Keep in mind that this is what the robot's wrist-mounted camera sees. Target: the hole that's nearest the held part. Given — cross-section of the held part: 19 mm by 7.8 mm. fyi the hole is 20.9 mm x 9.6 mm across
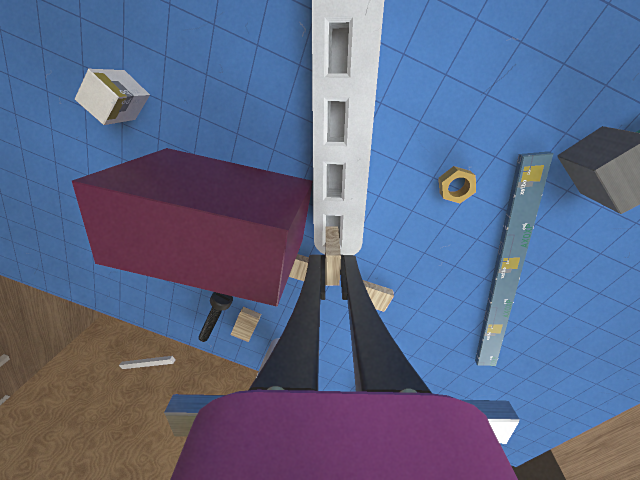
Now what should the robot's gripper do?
Tilt the held part's tail end 6 degrees to the left and 3 degrees away from the viewer, pivoting on its tip. Move the held part 1.9 mm toward the viewer. Then slide it straight in.
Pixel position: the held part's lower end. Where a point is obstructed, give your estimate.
(331, 239)
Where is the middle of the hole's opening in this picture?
(332, 231)
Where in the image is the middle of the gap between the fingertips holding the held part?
(332, 257)
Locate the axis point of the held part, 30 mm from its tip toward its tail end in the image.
(332, 264)
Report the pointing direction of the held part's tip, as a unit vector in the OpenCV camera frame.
[0.02, -0.47, 0.88]
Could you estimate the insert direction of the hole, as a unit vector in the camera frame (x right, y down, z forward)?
[0.13, -0.49, 0.86]
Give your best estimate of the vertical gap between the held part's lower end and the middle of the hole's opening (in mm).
7.9 mm
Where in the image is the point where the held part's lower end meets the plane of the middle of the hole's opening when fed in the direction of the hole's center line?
(332, 233)
